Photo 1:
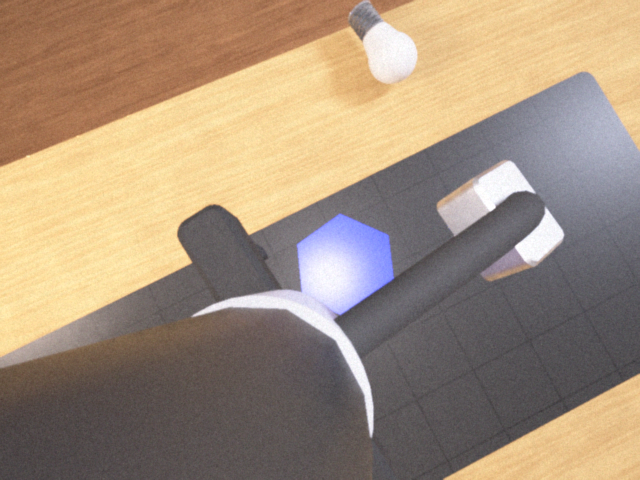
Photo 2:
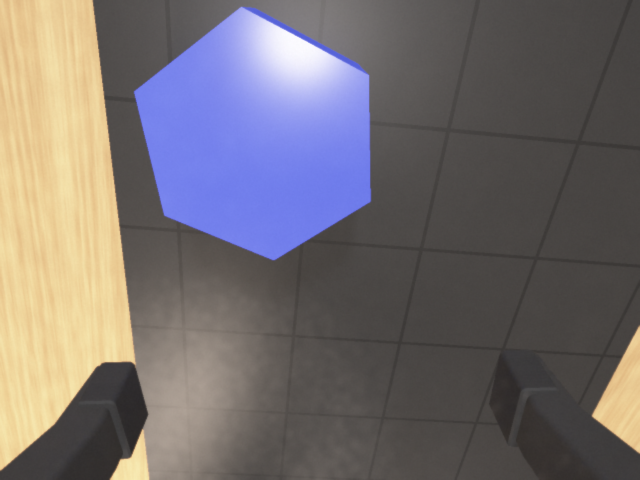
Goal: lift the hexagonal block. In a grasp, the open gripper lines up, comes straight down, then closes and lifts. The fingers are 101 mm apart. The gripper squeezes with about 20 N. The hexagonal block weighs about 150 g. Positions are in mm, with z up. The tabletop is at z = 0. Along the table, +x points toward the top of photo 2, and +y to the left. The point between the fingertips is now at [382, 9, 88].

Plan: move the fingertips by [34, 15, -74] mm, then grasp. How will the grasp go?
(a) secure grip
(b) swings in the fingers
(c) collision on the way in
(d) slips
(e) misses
a

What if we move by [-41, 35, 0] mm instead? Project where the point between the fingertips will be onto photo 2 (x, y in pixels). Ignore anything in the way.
[212, 477]

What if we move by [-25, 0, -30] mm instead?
[317, 375]

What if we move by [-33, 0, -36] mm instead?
[317, 377]

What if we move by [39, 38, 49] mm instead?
[70, 442]

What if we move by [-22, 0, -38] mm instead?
[317, 352]

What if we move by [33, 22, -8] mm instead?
[237, 270]
